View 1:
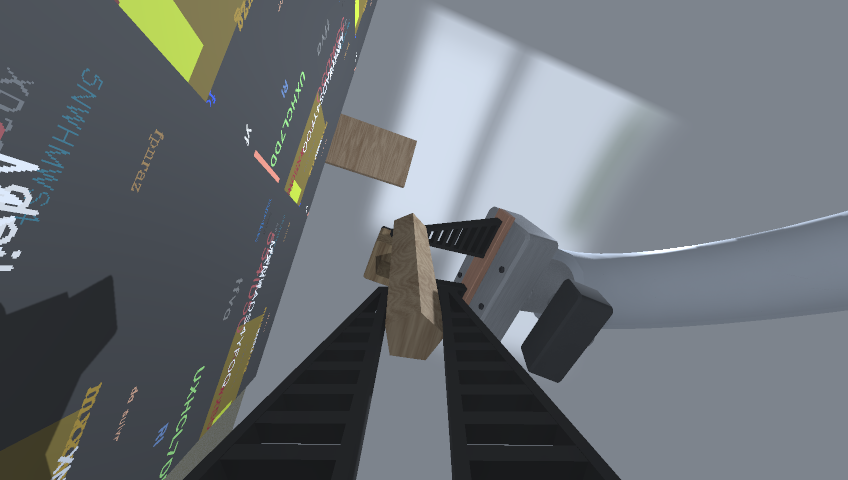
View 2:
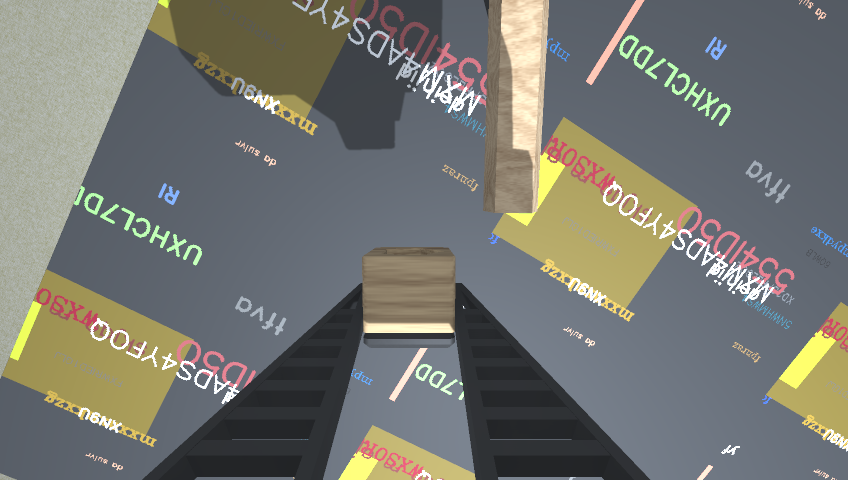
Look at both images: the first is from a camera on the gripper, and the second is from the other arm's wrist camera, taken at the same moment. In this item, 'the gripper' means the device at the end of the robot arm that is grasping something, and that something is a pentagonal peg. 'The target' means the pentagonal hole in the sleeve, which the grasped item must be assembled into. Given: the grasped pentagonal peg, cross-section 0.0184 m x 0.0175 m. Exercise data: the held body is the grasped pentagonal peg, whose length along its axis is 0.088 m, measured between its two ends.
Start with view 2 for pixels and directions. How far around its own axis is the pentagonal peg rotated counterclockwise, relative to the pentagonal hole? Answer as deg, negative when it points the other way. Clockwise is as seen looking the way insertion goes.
8
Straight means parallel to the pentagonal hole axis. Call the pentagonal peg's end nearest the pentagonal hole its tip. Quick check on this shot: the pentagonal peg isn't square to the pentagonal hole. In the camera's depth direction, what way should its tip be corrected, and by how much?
Toward the camera, 4°
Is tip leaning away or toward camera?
away
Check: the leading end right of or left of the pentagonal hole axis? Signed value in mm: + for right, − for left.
34.1
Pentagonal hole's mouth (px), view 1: (389, 266)
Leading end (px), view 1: (409, 228)
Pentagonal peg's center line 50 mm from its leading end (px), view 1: (410, 273)
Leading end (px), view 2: (510, 211)
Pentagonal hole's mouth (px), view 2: (410, 251)
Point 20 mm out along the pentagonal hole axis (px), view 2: (410, 193)
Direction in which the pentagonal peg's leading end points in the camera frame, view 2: [0.00, 0.99, 0.16]
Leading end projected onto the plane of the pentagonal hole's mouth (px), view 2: (509, 251)
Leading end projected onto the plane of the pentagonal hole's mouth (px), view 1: (410, 220)
